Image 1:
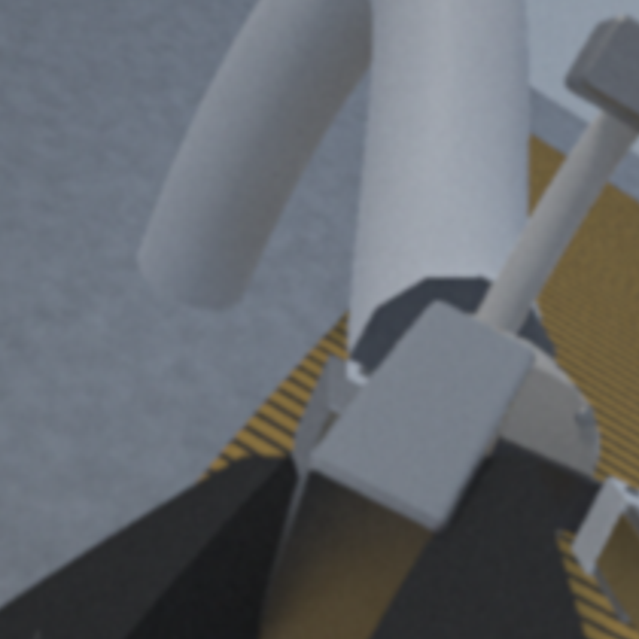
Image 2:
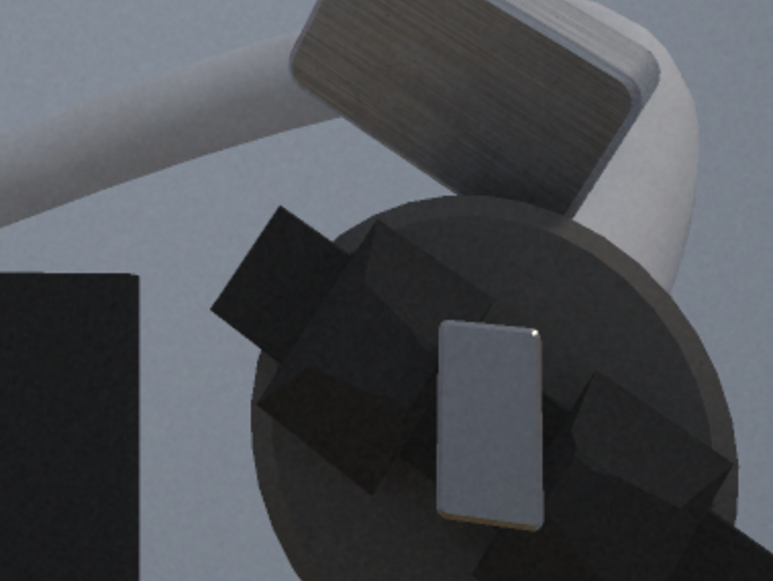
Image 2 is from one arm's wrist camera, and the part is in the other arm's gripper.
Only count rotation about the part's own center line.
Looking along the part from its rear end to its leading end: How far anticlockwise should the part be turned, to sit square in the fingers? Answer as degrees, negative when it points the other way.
31
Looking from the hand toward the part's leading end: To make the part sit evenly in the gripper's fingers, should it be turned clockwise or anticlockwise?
Anticlockwise
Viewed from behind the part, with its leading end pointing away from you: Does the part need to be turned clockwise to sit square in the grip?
No
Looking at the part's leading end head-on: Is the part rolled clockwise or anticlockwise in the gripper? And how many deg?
31° anticlockwise
